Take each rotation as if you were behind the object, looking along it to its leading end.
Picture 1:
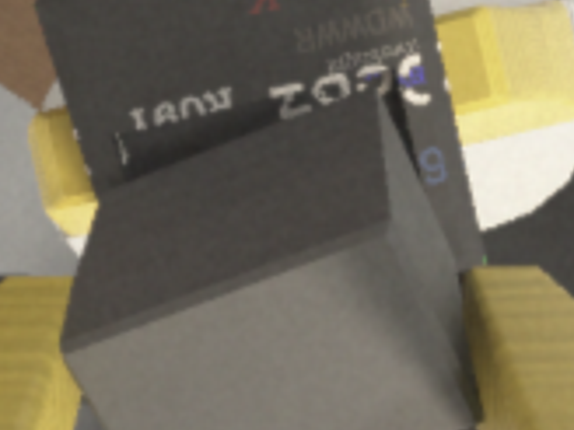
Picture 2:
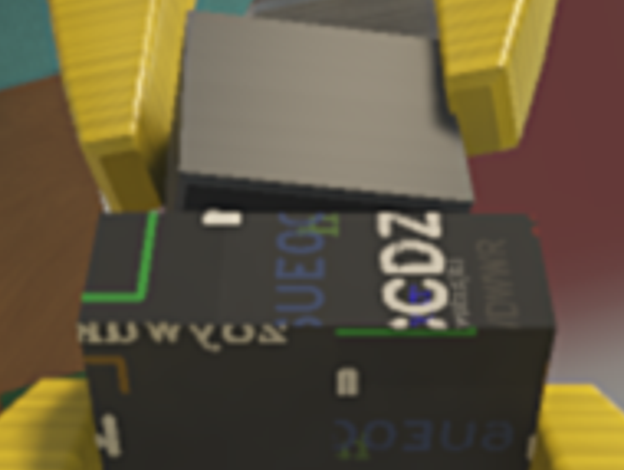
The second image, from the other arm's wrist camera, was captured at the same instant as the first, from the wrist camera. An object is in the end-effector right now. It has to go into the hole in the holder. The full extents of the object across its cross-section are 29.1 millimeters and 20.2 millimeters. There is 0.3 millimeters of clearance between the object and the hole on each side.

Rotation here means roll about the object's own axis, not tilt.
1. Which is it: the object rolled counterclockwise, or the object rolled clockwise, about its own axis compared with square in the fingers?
Counterclockwise
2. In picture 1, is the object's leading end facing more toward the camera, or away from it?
Away
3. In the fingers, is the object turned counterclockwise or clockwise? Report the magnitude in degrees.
23.4 degrees counterclockwise
